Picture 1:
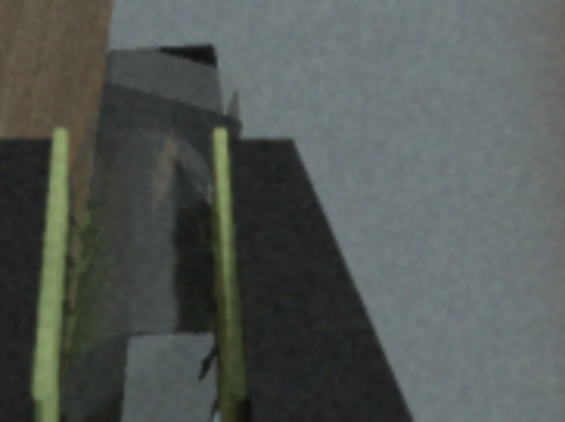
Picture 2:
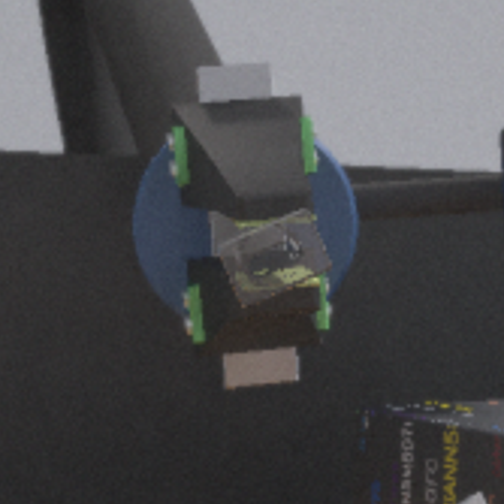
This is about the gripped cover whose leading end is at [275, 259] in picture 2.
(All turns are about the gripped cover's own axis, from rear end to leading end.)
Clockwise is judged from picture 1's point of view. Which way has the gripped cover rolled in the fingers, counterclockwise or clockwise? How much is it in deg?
18 deg clockwise
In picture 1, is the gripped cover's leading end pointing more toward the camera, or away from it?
away
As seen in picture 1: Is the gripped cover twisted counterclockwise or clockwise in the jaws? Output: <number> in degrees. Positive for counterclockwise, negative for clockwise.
-18
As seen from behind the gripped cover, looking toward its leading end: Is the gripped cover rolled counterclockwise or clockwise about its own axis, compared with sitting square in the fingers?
clockwise
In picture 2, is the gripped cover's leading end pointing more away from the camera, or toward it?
toward
